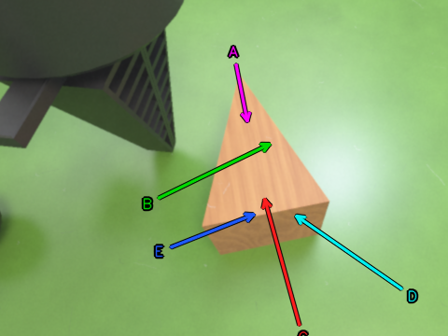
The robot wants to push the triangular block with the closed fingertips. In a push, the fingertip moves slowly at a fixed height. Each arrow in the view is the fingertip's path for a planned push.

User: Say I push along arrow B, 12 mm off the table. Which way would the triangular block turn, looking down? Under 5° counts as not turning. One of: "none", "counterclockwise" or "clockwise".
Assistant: clockwise
